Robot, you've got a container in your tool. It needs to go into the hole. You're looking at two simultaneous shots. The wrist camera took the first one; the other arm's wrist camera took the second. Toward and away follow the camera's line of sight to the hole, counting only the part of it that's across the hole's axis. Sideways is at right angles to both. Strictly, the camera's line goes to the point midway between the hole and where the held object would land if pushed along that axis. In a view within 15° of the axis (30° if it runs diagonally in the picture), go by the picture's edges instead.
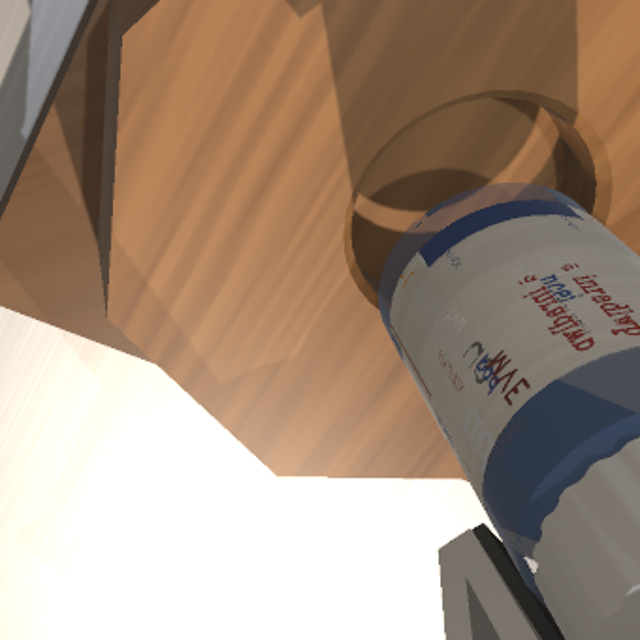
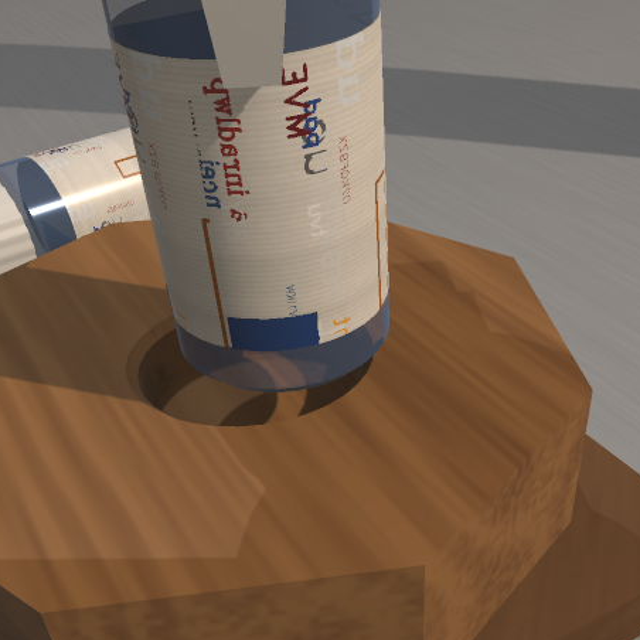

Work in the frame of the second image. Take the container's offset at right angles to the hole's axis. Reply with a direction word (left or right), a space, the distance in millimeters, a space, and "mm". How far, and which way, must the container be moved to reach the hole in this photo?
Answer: left 5 mm
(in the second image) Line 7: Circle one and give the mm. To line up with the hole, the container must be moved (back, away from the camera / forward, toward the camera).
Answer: Back, away from the camera, 4 mm
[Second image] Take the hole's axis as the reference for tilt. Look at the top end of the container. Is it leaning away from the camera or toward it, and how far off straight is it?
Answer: Toward the camera, 2 degrees
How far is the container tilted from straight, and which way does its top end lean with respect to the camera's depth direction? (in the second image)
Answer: 2 degrees, top end toward the camera
